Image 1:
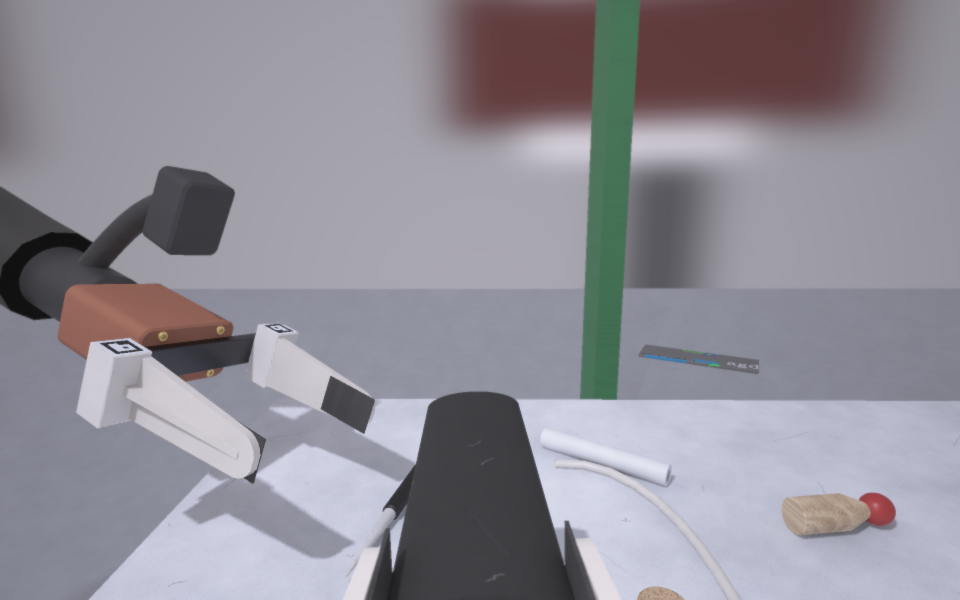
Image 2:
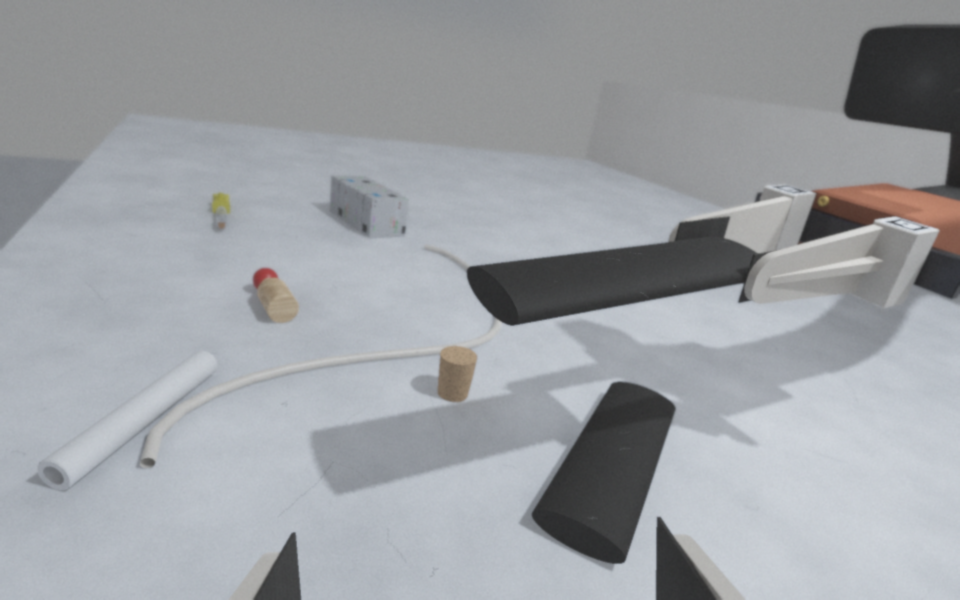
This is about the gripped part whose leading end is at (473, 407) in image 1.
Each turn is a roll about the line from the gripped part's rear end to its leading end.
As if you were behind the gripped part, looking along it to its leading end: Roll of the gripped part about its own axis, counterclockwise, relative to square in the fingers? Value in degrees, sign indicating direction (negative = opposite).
0

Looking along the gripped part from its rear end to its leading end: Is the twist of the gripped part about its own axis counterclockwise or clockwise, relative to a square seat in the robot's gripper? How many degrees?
0°

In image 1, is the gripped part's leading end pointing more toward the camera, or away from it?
Away
